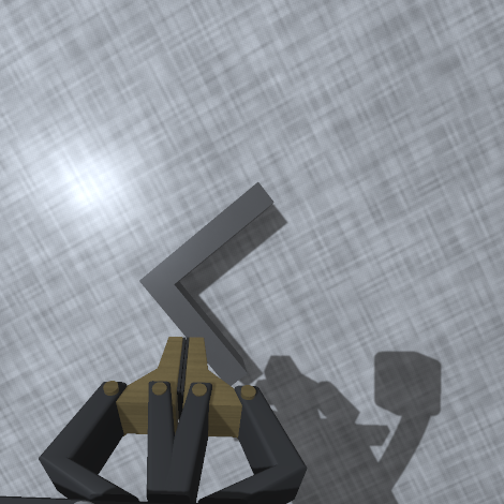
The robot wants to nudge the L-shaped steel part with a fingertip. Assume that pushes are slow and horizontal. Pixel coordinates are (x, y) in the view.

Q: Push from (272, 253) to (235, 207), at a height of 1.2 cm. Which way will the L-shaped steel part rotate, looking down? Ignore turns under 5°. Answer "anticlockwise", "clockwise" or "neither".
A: anticlockwise
